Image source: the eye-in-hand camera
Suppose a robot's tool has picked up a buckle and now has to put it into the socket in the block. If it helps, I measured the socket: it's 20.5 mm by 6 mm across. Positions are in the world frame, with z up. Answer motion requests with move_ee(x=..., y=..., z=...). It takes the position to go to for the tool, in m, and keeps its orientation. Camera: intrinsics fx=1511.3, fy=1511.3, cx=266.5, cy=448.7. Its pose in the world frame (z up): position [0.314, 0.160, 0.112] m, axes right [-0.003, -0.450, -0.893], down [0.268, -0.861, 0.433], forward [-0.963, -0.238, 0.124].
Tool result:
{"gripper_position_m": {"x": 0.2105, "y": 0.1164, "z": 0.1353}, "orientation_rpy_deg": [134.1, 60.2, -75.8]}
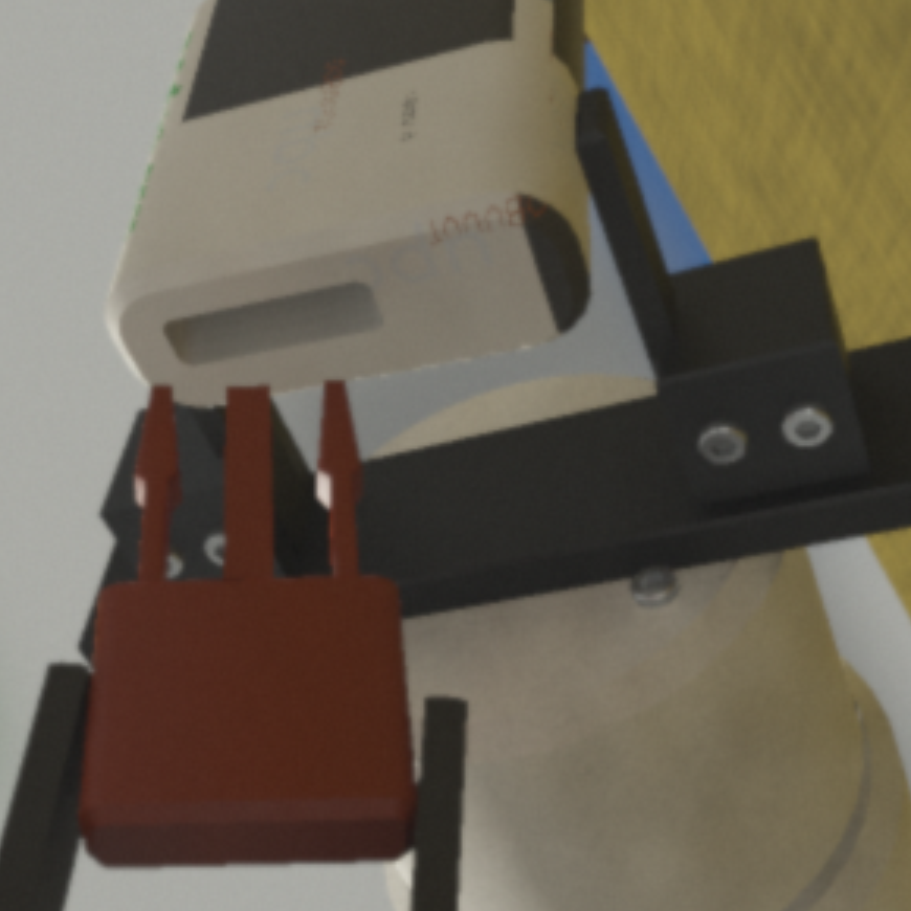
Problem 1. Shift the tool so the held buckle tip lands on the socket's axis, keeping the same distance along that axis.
move_ee(x=0.2116, y=0.1173, z=0.1338)
